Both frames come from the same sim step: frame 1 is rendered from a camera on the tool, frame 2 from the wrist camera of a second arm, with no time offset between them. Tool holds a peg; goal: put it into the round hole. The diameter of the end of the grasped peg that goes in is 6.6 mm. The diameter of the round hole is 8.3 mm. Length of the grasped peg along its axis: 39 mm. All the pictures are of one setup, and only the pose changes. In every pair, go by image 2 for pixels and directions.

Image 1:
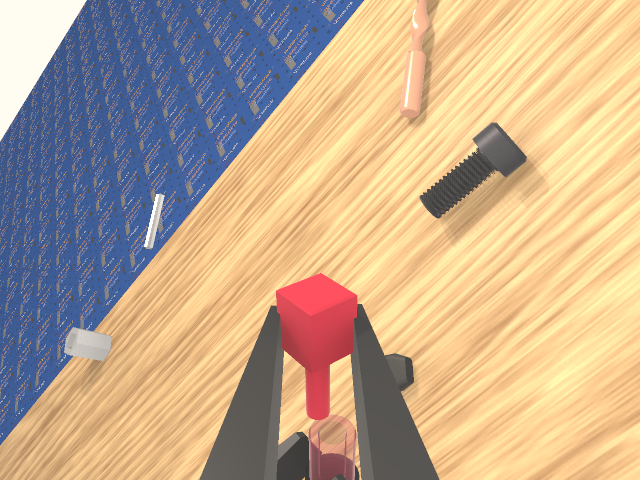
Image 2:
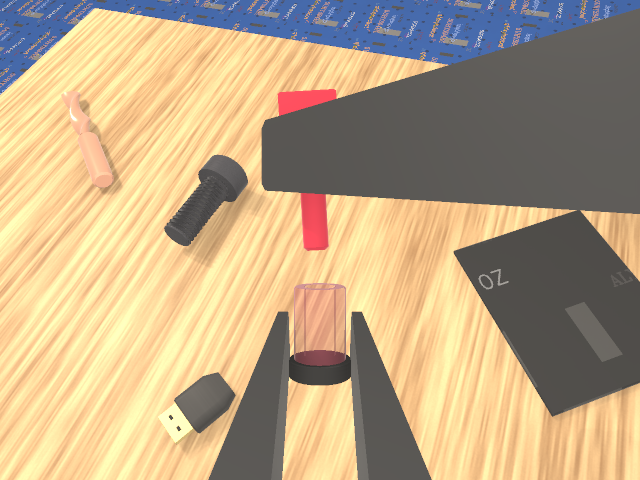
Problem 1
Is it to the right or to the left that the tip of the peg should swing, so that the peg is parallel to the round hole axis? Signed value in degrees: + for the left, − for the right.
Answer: 3
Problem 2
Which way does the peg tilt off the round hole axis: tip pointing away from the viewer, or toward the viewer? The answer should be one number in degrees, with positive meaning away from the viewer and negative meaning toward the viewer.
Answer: -2
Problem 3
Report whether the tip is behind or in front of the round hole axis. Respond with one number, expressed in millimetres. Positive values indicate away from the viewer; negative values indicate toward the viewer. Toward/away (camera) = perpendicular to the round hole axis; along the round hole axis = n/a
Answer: -4.4
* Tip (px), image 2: (316, 250)
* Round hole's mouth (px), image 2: (320, 286)
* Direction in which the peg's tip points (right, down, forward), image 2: [0.06, 1.00, 0.01]

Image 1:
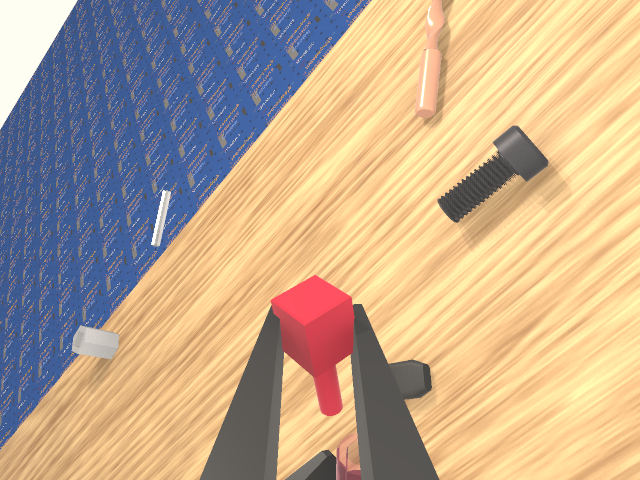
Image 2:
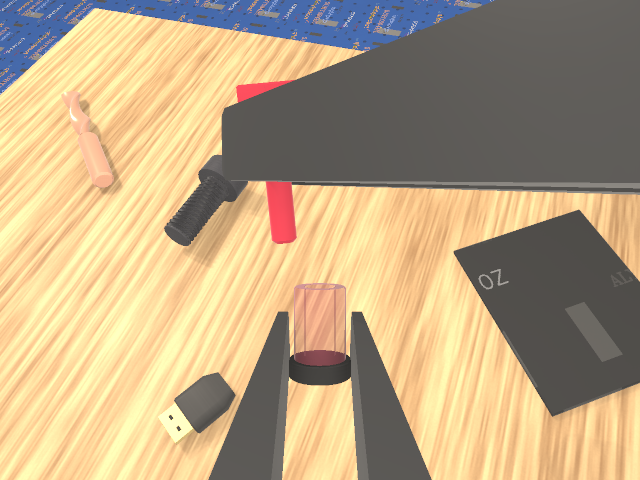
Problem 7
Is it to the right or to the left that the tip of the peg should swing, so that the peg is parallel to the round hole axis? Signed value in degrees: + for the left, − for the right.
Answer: 5
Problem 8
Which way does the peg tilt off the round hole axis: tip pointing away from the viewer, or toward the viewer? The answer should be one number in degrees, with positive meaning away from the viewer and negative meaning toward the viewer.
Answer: 6
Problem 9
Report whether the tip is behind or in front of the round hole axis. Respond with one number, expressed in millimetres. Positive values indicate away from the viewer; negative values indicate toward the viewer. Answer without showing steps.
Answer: -3.0
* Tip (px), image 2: (284, 242)
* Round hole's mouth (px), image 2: (320, 286)
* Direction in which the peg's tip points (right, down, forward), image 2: [0.09, 0.98, 0.16]

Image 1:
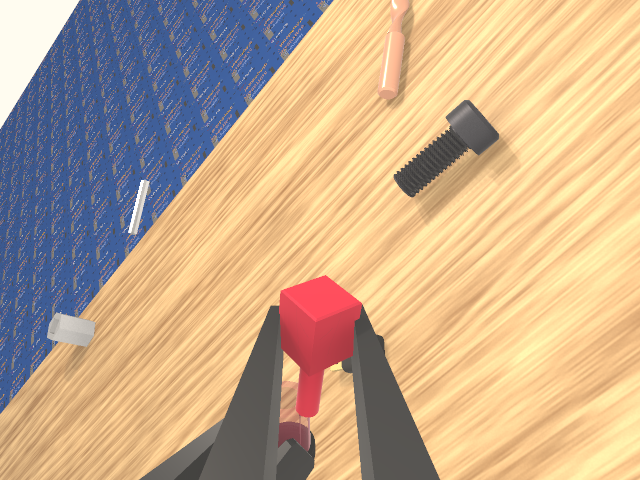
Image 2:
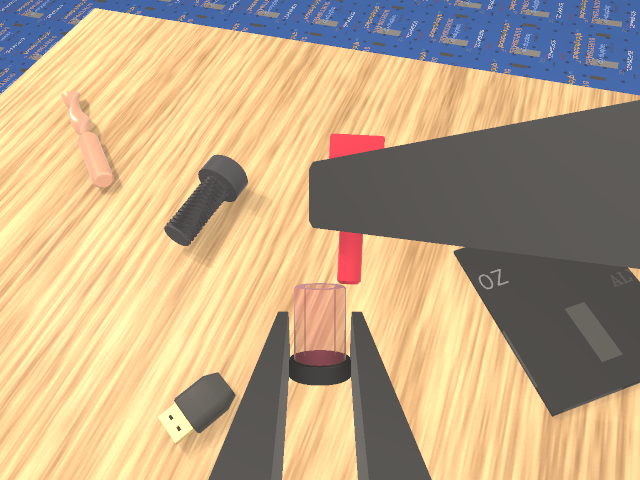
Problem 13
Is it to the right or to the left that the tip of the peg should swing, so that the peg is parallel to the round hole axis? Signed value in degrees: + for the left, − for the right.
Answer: -3
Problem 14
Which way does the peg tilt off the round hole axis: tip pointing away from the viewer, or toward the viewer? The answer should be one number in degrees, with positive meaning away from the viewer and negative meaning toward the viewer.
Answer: -5
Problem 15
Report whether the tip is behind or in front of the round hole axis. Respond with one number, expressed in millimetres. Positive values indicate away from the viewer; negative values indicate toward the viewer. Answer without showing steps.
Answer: 2.1
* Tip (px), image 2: (348, 283)
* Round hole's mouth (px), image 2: (320, 286)
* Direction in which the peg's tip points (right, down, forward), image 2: [-0.05, 1.00, -0.04]
